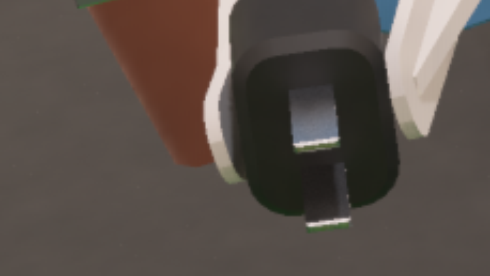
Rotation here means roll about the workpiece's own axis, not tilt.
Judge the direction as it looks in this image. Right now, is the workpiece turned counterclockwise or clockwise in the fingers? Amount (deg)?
Clockwise, 11°

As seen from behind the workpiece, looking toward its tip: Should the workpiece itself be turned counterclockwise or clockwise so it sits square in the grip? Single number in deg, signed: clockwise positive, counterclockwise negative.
11

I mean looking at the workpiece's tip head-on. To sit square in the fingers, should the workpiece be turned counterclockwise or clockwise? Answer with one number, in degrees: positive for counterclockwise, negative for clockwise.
11
